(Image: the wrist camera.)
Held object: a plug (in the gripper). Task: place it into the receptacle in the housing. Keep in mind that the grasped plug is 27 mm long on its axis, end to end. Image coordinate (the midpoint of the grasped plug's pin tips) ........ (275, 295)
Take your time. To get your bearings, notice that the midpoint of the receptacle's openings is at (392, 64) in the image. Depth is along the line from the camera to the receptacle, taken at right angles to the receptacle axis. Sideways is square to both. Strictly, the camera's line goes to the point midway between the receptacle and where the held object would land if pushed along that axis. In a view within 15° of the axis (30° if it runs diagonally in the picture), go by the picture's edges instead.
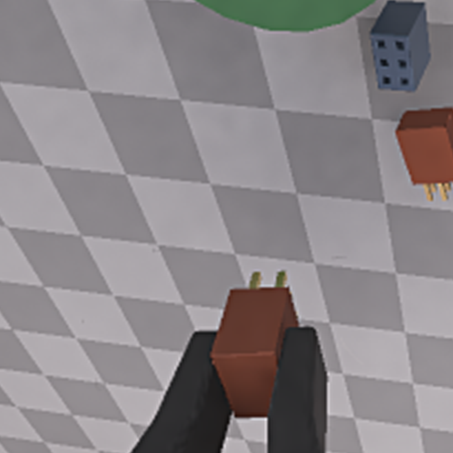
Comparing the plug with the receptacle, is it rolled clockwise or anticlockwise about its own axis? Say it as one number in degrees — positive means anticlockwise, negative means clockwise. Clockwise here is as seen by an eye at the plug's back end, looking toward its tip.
0

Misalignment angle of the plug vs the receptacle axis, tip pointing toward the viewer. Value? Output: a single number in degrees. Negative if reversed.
-11

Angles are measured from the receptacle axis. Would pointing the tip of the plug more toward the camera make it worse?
No

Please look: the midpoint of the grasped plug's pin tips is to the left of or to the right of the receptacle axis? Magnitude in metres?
0.0003 m left

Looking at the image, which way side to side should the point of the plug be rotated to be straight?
Right

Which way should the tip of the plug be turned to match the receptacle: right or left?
Right
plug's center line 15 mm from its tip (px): (264, 343)
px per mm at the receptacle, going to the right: 3.9
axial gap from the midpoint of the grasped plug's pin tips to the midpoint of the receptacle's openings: 0.0910 m
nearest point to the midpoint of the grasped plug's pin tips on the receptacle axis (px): (277, 295)
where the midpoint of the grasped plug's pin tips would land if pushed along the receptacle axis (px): (391, 63)
